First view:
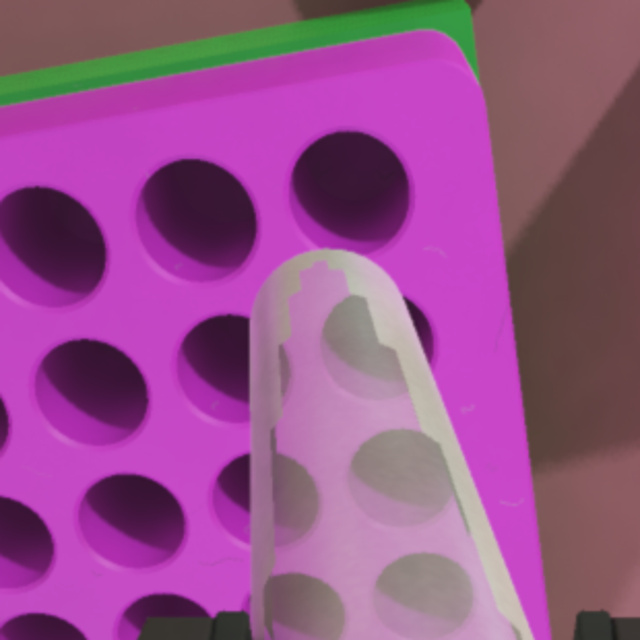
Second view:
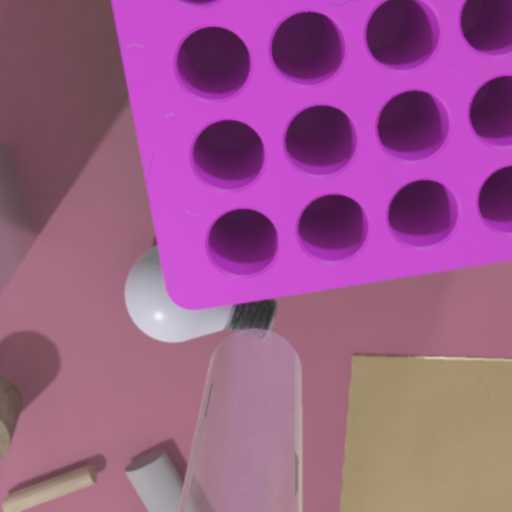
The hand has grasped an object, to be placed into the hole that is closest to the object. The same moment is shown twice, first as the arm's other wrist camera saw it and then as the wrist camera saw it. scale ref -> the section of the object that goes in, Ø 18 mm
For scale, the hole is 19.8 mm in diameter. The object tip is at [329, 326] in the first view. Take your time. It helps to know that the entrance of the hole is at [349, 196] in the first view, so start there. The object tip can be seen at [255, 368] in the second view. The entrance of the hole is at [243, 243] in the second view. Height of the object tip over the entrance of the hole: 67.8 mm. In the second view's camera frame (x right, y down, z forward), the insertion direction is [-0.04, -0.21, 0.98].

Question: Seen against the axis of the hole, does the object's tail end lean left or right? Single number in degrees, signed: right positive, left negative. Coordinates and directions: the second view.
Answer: -5

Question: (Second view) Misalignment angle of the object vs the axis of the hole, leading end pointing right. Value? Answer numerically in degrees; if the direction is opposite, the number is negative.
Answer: 5

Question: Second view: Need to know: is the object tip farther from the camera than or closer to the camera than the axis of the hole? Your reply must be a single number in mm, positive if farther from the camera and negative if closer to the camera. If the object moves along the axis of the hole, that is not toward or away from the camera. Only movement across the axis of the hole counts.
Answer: 0

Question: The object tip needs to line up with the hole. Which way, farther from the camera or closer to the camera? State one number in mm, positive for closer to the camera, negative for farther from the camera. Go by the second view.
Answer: 0
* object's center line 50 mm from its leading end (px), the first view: [364, 518]
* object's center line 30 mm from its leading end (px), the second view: [245, 466]
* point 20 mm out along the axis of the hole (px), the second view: [245, 272]
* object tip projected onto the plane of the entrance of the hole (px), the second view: [246, 241]
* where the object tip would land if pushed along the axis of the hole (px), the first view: [344, 199]

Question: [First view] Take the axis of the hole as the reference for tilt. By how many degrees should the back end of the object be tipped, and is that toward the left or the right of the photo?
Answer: 5°, toward the left.
